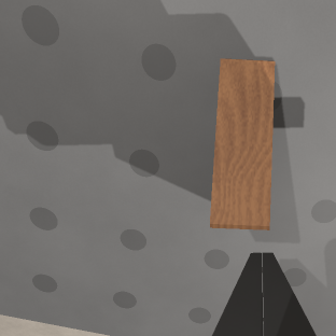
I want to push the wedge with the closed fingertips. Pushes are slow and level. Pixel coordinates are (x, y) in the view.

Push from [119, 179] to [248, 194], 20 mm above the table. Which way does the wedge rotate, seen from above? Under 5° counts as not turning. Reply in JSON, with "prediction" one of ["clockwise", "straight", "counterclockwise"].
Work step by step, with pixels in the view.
In the view, it goes mostly right.
The center of mass is at [244, 154].
The push's line passes below the center of mass.
Pushing right, below the center of mass, turns it counterclockwise.
Answer: {"prediction": "counterclockwise"}
